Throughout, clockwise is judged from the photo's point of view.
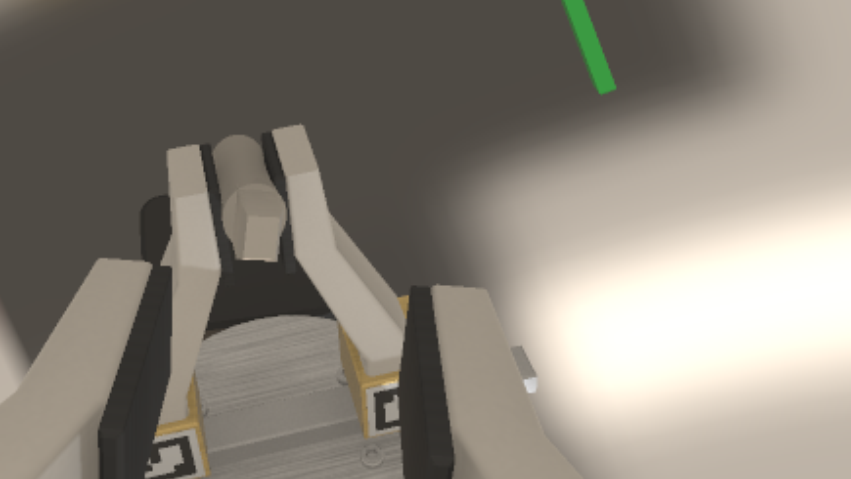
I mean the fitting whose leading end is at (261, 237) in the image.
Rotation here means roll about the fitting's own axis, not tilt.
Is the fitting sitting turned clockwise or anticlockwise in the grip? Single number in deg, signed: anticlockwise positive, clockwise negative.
-15
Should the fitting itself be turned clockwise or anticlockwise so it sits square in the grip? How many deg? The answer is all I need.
anticlockwise, 15°
